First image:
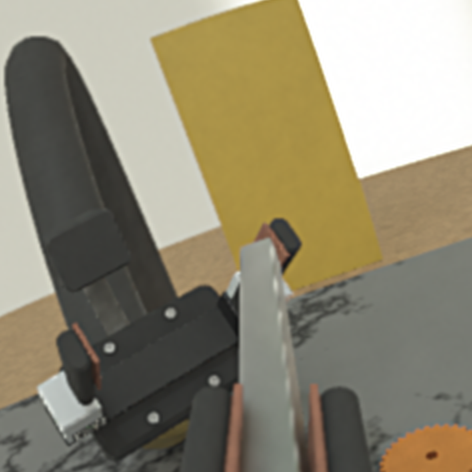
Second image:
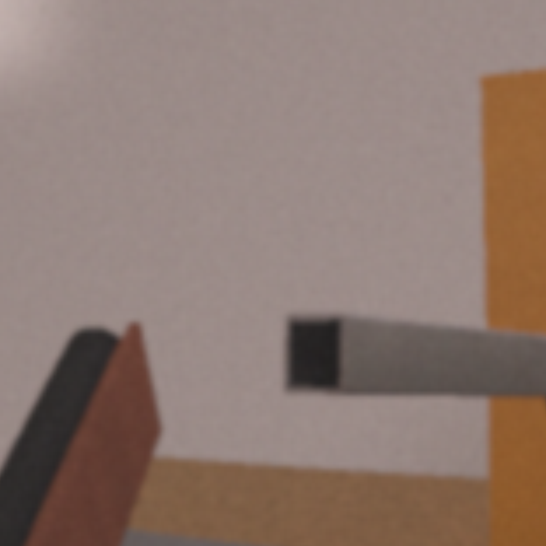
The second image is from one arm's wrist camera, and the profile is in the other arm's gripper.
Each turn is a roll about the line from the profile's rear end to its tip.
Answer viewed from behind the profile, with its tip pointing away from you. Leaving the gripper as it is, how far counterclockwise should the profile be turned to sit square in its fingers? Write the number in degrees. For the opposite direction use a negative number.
-19

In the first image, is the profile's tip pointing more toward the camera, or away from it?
away

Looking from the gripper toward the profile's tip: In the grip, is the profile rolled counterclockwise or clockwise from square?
counterclockwise

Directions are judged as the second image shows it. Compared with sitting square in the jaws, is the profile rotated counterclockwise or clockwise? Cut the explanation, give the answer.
clockwise

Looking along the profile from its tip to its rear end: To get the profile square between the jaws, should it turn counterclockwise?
yes
